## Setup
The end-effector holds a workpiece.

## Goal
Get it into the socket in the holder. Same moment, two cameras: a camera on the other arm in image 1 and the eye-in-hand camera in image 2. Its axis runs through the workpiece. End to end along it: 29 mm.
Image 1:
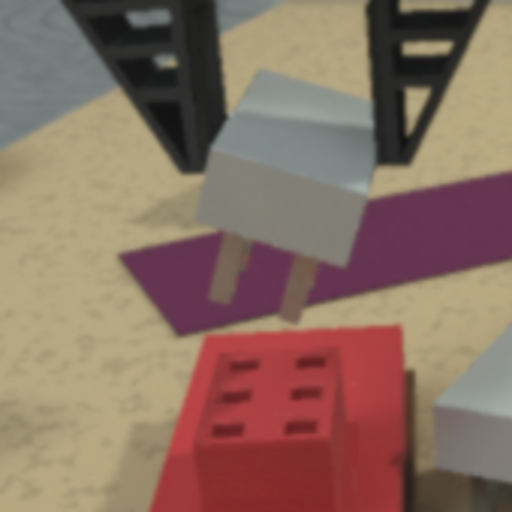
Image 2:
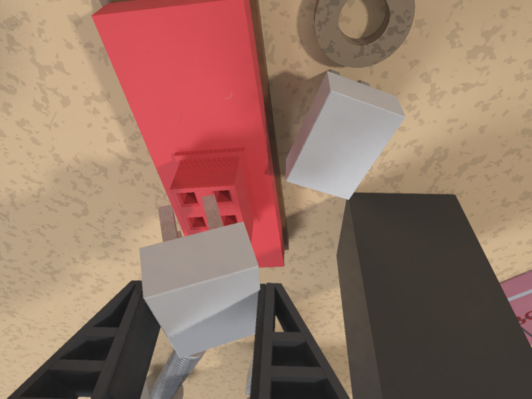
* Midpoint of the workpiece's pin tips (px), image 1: (269,273)
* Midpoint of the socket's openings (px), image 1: (270,392)
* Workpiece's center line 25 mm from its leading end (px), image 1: (303,147)
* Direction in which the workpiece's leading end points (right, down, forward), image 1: [-0.27, 0.78, 0.57]
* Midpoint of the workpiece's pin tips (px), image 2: (195,230)
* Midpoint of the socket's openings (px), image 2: (213,222)
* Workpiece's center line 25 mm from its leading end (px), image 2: (211,303)
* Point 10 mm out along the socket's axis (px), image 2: (208,243)
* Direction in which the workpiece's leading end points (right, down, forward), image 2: [-0.31, -0.71, 0.64]
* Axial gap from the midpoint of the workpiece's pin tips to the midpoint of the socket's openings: 16.2 mm
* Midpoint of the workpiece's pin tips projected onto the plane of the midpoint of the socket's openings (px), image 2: (204,194)
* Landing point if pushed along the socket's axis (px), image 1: (278,357)
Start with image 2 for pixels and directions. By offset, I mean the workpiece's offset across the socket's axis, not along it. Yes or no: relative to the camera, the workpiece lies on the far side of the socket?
No
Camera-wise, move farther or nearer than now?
Farther
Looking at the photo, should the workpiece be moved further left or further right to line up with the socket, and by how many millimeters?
Further right, 5.2 mm
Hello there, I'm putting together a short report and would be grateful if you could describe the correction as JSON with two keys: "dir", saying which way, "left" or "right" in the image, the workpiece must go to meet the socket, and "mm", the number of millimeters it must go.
{"dir": "right", "mm": 5.2}
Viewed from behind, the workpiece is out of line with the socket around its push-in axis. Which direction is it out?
Clockwise
